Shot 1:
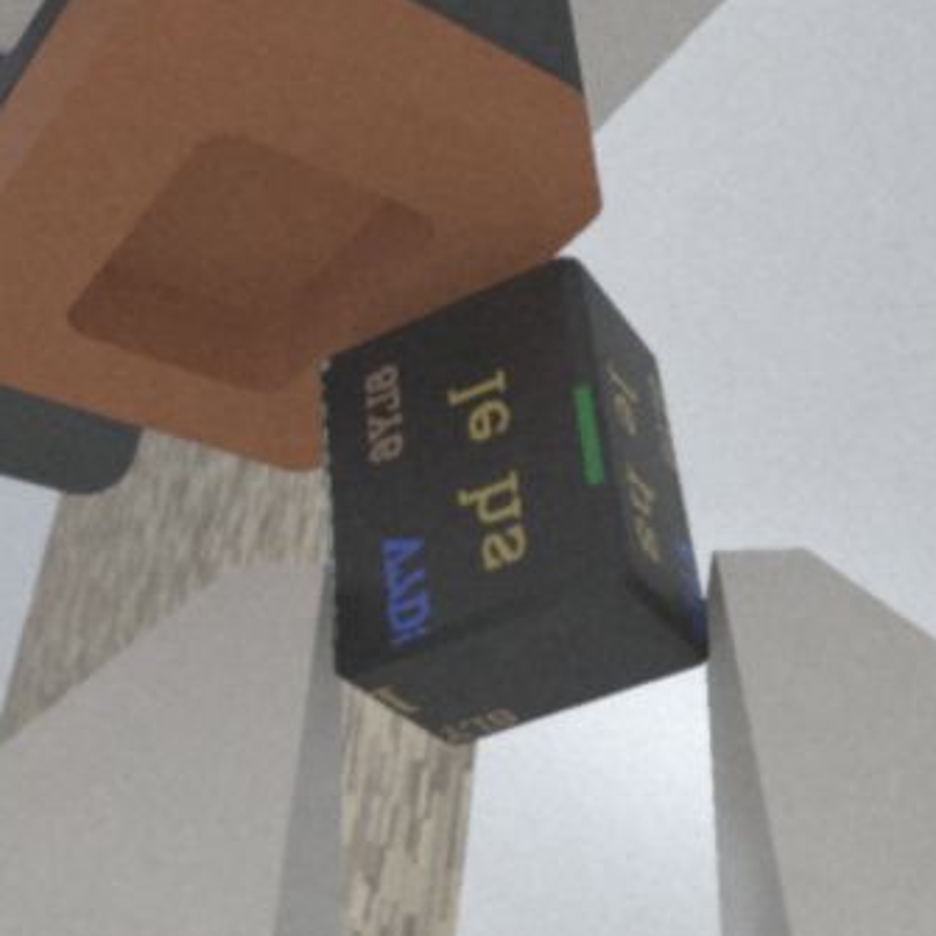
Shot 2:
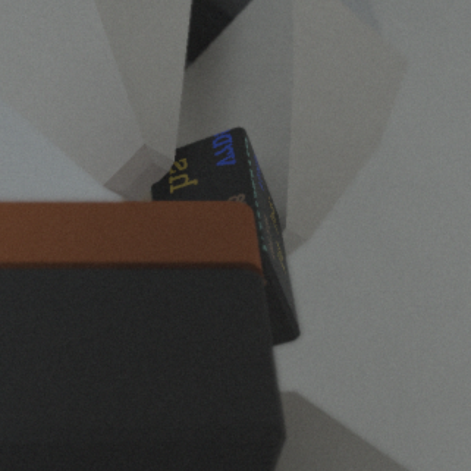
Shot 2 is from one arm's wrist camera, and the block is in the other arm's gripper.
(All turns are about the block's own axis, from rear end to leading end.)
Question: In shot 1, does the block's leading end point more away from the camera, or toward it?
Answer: away
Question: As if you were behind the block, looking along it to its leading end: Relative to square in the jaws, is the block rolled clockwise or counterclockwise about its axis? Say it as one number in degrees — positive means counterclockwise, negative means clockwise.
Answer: 27
